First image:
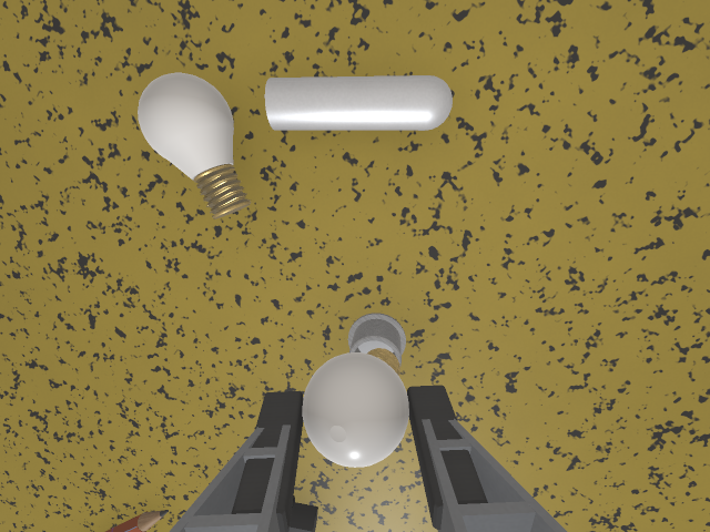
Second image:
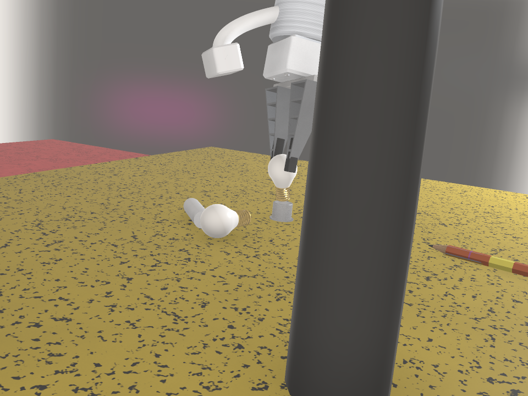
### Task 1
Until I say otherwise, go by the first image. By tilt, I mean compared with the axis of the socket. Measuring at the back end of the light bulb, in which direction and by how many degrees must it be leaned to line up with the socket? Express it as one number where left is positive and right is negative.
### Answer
-11°

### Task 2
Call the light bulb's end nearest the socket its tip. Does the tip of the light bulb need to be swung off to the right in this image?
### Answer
No.

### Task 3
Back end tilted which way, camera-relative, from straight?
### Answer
Toward the camera.

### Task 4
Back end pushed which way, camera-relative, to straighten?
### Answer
Away from the camera.

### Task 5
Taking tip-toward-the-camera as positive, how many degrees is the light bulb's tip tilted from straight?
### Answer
-11 degrees

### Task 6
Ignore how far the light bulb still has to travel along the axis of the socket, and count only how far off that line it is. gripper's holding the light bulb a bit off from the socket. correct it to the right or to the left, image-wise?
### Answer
to the left

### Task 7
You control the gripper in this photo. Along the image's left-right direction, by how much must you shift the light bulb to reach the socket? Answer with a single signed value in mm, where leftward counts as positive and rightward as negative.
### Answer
+2.5 mm

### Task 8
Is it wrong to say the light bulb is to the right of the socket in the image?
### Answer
No
